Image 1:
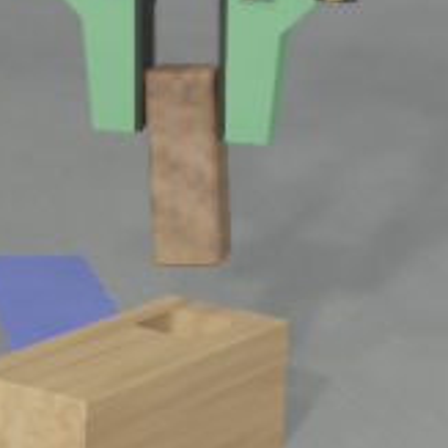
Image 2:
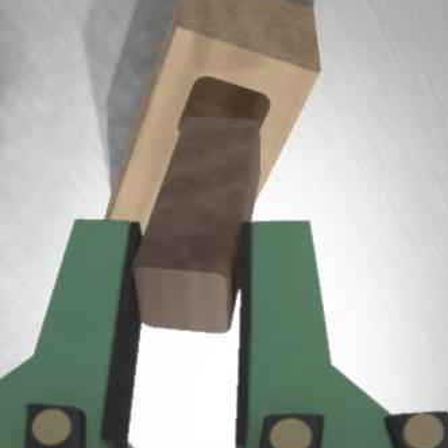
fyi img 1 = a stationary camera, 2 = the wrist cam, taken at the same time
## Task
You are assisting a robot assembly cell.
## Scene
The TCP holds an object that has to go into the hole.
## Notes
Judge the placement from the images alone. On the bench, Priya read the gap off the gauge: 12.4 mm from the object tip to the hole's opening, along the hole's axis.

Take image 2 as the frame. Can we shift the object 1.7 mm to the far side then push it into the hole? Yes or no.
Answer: No. Swing the object's back end 5° right, pivoting on its tip. Turn it 21° clockwise, as seen from its back end. Then make that move, and guide it straight in.
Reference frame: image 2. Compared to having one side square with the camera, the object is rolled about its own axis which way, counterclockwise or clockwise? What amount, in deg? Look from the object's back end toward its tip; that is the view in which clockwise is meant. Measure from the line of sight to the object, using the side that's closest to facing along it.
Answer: 14° counterclockwise
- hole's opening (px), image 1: [185, 323]
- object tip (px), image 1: [192, 259]
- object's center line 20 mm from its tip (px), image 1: [188, 156]
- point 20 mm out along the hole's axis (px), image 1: [189, 222]
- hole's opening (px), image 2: [223, 116]
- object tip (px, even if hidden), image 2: [222, 148]
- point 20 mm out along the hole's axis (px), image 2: [216, 183]
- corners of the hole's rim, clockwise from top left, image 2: [197, 72], [275, 97], [247, 157], [173, 134]
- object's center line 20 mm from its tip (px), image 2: [203, 222]
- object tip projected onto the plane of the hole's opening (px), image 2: [226, 109]
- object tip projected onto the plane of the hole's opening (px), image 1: [190, 321]
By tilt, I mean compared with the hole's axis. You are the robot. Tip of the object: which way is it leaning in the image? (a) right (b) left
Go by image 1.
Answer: a
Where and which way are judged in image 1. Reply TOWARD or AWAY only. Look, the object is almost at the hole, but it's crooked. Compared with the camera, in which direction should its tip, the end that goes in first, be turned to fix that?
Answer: AWAY
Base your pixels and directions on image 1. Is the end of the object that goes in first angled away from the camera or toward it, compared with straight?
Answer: toward
